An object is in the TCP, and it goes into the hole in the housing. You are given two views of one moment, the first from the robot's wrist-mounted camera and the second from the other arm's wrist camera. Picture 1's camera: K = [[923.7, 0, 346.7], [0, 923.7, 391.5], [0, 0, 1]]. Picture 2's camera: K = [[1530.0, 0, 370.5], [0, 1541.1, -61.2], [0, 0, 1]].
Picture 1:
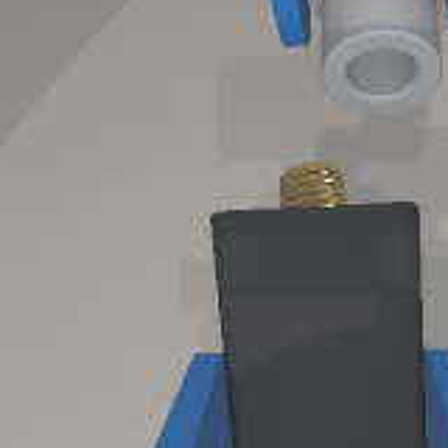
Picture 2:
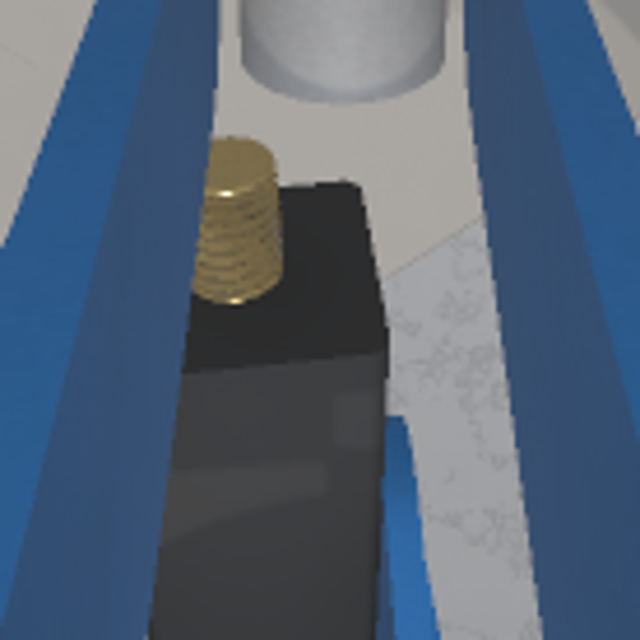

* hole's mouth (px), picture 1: (381, 76)
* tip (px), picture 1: (311, 178)
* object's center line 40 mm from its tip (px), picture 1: (328, 434)
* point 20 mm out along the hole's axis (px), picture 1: (387, 189)
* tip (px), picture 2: (224, 162)
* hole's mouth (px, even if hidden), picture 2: (343, 58)
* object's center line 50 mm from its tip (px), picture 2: (259, 552)
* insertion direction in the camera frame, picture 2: [0.00, -0.93, -0.37]
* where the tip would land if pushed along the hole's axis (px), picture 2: (218, 33)
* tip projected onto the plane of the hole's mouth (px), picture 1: (310, 105)
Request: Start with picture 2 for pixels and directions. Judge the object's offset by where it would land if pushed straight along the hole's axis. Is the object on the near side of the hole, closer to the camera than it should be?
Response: No
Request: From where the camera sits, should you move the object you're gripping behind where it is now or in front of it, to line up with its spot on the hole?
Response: In front
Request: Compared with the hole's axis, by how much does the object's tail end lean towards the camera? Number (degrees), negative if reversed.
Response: -3
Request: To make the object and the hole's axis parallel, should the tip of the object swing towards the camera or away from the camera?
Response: away
